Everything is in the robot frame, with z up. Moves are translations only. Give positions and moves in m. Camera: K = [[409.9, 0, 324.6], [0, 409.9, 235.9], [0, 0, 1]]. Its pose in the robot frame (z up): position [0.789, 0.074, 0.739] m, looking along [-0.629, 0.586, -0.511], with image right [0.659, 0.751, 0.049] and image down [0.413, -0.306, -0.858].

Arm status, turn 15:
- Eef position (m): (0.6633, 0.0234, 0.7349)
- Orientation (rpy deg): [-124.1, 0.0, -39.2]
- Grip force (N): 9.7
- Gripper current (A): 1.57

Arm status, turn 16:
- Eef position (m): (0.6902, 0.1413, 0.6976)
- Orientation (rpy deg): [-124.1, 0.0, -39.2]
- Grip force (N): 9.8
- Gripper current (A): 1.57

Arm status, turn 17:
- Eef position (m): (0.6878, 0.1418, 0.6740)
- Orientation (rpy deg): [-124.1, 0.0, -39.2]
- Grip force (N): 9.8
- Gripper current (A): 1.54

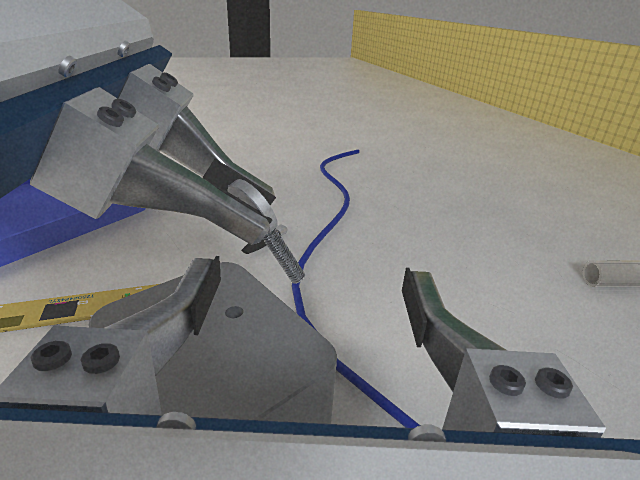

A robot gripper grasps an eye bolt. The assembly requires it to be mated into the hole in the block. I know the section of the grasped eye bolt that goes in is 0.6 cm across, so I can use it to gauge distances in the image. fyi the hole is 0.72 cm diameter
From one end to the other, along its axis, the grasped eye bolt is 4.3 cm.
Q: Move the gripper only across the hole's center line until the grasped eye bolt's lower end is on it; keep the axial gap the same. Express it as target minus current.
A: (-0.0190, -0.0170, 0.0000)
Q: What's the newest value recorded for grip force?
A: 9.8 N
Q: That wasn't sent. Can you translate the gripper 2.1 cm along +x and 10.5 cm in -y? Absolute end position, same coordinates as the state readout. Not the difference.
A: (0.7088, 0.0368, 0.6740)
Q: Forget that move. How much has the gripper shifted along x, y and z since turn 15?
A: (0.0245, 0.1184, -0.0609)
